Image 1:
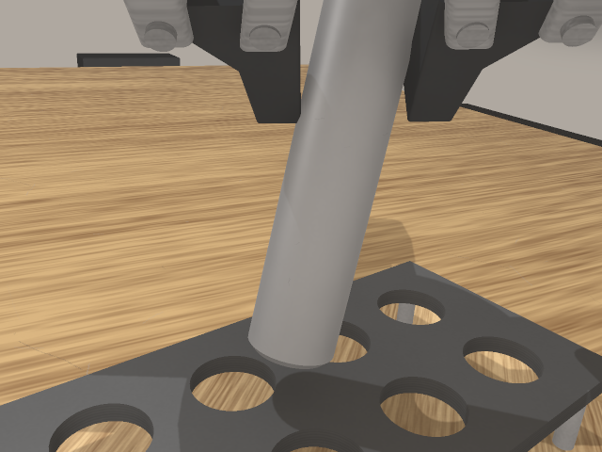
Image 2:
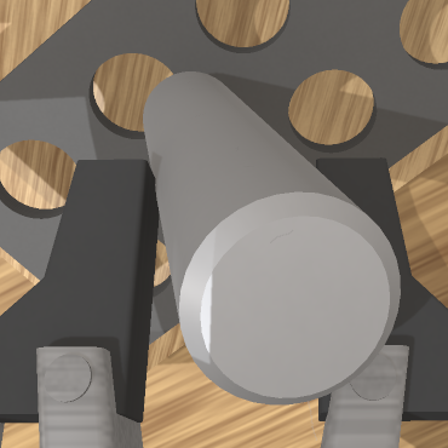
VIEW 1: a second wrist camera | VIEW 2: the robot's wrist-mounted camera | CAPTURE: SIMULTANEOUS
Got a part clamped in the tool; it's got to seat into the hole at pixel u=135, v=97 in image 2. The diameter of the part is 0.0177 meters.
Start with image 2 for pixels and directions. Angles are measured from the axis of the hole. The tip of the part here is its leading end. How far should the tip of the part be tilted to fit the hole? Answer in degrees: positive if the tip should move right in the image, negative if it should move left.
+6°
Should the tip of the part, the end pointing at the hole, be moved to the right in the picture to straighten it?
Yes
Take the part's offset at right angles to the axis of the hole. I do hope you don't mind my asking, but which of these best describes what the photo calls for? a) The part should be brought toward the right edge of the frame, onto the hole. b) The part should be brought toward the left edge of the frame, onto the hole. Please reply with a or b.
b
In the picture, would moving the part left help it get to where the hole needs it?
Yes
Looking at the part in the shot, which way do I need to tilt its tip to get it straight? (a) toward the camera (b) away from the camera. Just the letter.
a
